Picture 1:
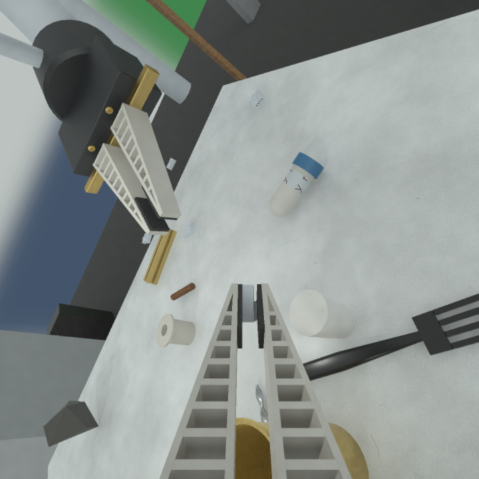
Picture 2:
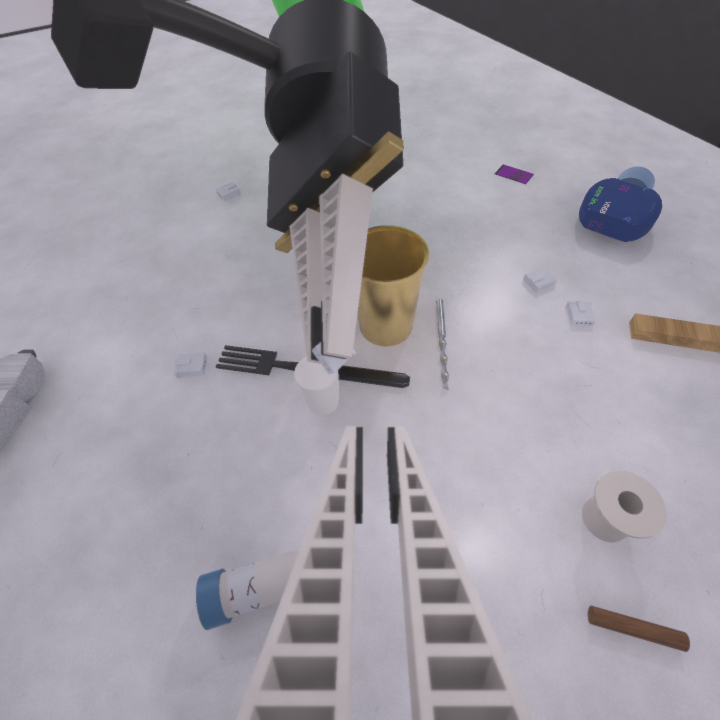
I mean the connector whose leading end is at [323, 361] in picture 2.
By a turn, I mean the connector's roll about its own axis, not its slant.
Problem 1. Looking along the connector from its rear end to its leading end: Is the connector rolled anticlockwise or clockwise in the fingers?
Anticlockwise
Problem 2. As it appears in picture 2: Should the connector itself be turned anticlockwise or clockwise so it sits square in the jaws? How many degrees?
Anticlockwise, 4 degrees
